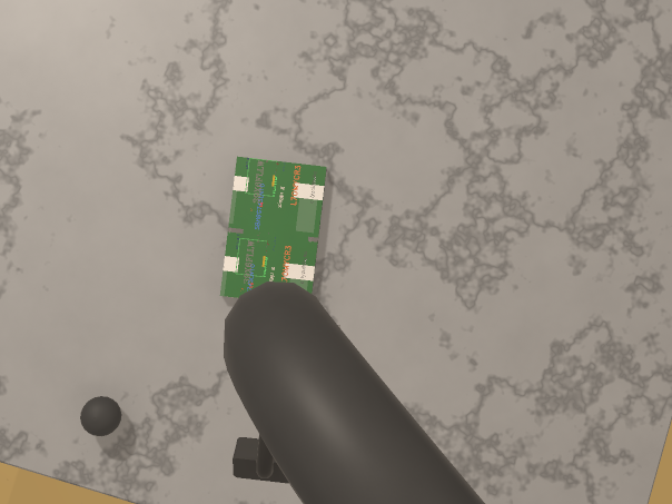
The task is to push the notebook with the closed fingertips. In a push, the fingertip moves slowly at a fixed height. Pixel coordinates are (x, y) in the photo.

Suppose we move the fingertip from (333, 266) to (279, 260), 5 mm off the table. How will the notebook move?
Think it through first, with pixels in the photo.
In the photo, it goes mostly left.
The center of mass is at (273, 231).
The push's line passes below the center of mass.
Pushing left, below the center of mass, turns it clockwise.
Answer: It slides, and turns clockwise by about 20° (seen from above).
